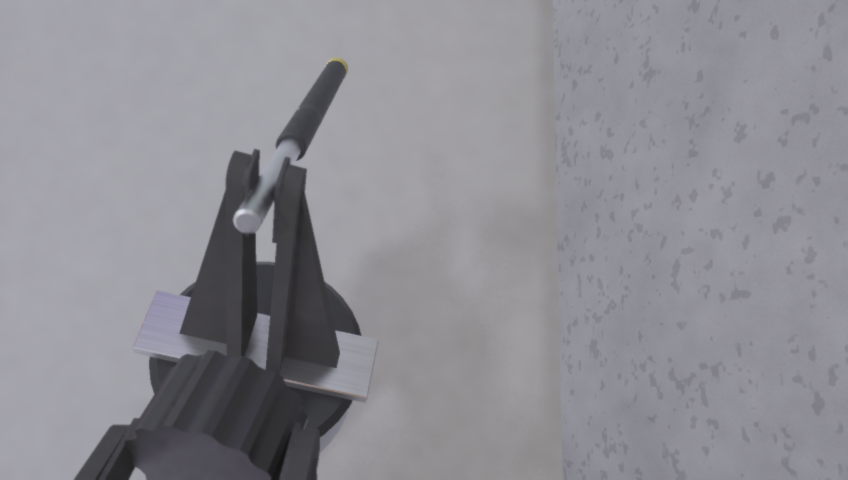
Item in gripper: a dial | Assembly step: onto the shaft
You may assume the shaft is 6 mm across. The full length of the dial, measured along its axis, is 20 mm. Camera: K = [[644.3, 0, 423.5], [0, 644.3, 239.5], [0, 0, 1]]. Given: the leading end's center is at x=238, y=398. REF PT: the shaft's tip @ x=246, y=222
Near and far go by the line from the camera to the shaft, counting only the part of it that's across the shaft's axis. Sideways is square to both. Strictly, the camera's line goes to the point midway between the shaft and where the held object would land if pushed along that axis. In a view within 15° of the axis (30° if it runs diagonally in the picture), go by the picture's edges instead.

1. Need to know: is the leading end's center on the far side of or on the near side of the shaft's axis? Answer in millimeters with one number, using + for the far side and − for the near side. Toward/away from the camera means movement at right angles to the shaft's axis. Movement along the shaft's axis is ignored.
43

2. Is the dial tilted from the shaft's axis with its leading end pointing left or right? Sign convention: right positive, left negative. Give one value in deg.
3.8

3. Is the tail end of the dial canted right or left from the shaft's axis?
left

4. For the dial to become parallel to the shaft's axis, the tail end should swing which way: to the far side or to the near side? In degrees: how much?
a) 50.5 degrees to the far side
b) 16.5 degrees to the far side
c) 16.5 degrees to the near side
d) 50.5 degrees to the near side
c

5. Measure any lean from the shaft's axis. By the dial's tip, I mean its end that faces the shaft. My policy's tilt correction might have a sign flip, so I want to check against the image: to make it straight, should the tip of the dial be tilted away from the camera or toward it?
The tip should be tilted away from the camera.

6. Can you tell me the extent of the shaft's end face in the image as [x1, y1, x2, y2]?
[235, 213, 257, 232]

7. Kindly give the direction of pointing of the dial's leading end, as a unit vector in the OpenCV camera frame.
[0.20, -0.63, 0.75]

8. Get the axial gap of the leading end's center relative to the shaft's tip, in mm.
5 mm

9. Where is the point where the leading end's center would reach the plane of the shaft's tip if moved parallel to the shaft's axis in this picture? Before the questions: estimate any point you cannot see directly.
x=244, y=384

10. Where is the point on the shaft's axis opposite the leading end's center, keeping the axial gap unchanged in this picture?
x=240, y=233
